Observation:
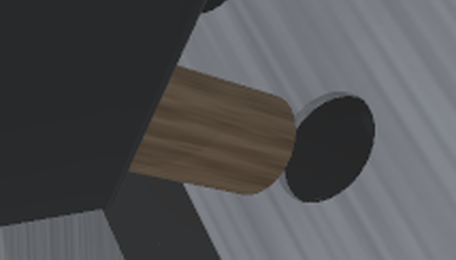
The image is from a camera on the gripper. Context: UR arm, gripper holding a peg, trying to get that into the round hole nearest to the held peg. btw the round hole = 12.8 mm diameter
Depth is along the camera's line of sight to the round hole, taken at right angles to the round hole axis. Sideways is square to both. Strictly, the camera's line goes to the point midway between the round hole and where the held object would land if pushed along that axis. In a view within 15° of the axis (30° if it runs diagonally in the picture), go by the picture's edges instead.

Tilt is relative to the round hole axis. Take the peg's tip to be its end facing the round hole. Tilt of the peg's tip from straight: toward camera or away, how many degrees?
Toward, 4.8°
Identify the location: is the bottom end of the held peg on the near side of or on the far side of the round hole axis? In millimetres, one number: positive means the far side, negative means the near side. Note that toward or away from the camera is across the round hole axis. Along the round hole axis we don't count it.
3.5
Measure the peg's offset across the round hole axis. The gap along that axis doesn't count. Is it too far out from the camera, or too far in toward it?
Too far out from the camera, 3.5 mm.
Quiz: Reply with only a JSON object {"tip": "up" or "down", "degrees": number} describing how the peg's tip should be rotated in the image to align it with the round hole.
{"tip": "down", "degrees": 5.8}
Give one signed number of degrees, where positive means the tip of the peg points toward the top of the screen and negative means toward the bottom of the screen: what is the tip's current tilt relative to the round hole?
5.8
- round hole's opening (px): (323, 148)
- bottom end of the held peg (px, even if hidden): (259, 146)
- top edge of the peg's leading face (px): (279, 102)
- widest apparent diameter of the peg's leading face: 94 px
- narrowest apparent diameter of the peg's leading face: 62 px
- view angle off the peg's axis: 43.3°
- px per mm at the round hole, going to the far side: 6.9
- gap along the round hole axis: 6.7 mm
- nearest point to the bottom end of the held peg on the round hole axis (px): (292, 133)
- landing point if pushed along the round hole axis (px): (290, 159)
